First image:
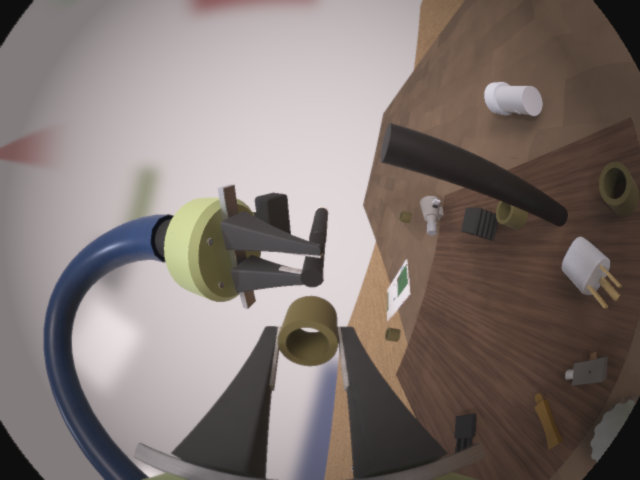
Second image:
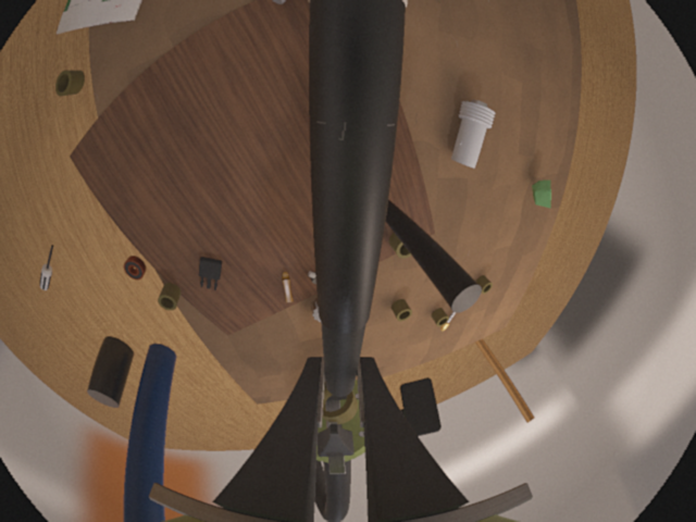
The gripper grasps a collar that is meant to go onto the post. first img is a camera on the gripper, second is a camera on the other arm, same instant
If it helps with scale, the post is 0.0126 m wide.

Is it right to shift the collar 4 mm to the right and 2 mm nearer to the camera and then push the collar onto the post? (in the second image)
No. Tilt the collar's back end 11.6 deg to the left, pivoting on its leading end. Then make that move, and slide it straight on.
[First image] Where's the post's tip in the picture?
(311, 278)
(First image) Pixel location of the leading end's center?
(311, 317)
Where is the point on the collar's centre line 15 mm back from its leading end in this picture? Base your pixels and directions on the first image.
(308, 336)
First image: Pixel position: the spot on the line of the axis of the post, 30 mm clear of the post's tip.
(305, 314)
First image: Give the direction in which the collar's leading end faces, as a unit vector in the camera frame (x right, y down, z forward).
[0.08, -0.19, 0.98]
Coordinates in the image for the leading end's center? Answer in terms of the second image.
(331, 396)
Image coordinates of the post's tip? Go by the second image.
(340, 383)
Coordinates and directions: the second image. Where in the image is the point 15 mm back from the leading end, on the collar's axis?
(336, 403)
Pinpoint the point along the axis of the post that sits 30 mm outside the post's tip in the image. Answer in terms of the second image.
(338, 401)
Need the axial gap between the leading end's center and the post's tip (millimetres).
27
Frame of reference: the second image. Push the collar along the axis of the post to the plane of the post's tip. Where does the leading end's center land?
(330, 379)
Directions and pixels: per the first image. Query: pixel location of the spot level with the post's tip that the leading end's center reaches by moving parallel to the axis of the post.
(315, 284)
